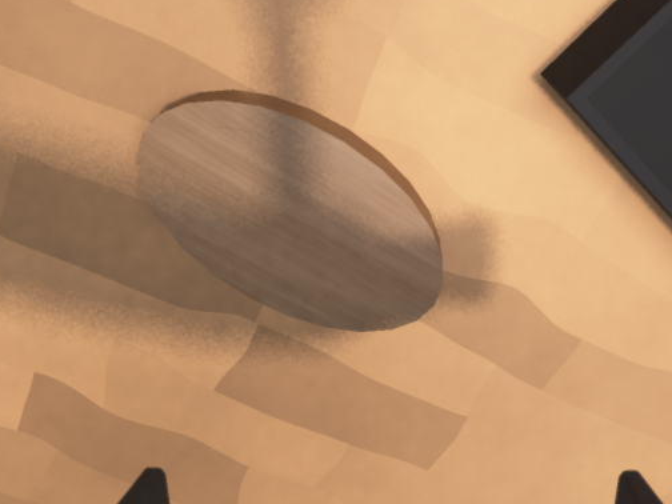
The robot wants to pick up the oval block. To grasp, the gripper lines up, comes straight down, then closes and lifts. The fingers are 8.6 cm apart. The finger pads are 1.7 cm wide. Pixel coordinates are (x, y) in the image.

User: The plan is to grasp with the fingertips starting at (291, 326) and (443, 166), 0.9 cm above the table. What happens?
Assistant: It's held firmly, and lifts cleanly.
